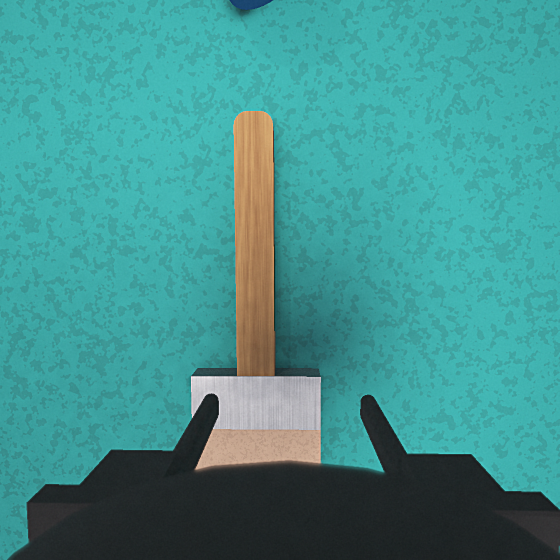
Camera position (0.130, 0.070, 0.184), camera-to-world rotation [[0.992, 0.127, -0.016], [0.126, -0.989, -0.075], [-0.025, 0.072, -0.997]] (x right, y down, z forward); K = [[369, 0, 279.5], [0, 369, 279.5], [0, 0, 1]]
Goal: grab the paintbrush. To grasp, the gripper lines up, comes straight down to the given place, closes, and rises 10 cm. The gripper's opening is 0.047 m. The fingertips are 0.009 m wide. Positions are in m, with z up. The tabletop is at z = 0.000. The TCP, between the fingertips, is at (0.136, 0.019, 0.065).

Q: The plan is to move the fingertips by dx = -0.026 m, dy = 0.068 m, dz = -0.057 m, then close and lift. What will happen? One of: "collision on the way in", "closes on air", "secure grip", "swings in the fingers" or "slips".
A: secure grip

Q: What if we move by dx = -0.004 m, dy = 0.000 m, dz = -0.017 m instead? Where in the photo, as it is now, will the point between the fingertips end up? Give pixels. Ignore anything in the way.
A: (278, 387)

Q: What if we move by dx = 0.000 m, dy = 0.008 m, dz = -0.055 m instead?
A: (291, 343)

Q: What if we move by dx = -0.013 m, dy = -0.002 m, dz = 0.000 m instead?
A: (249, 407)
